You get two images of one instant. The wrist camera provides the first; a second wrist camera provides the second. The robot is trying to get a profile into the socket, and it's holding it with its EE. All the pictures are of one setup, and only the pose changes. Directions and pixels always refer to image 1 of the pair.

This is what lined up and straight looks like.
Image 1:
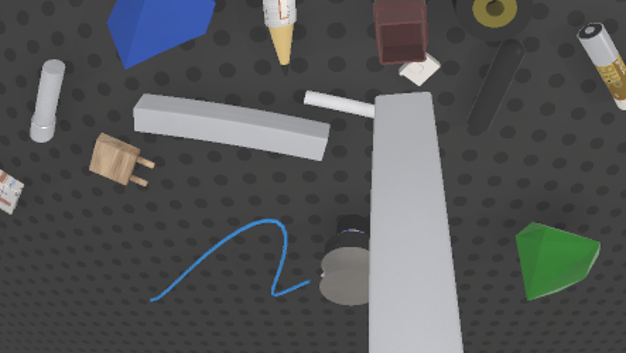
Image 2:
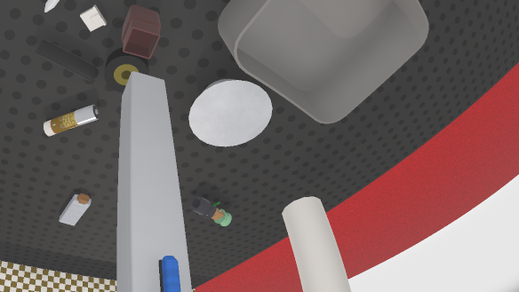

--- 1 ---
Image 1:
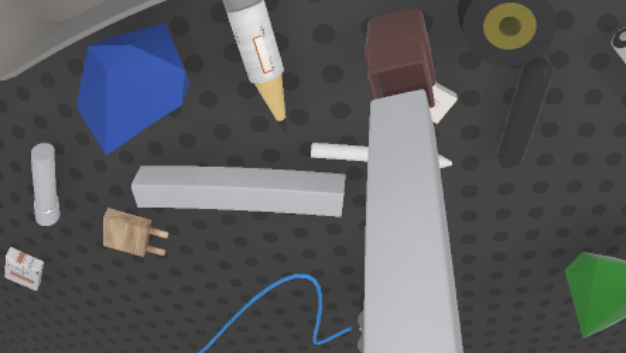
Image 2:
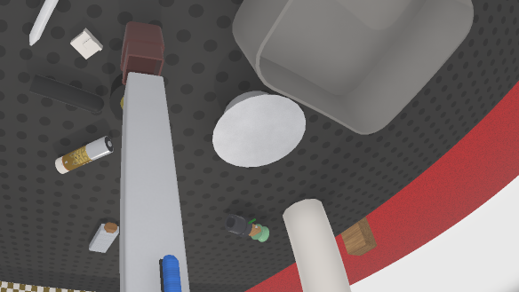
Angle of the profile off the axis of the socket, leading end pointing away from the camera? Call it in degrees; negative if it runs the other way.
0.1
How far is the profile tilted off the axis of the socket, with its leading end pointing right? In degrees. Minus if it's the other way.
-0.2
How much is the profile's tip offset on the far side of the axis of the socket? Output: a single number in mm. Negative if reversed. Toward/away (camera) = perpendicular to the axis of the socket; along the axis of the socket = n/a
0.1

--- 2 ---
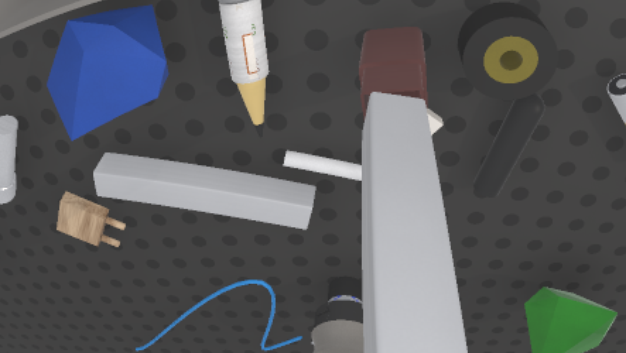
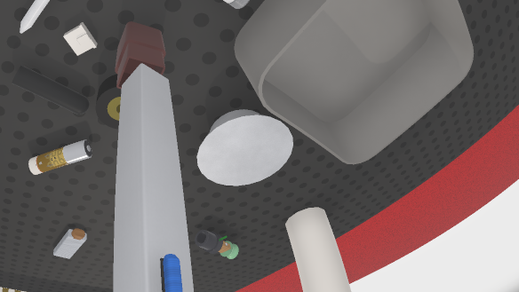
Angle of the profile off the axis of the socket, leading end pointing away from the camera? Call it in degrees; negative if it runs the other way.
0.3
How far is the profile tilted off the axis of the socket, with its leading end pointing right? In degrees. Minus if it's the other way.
-2.5
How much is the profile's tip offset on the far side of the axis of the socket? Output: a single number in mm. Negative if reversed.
-2.6
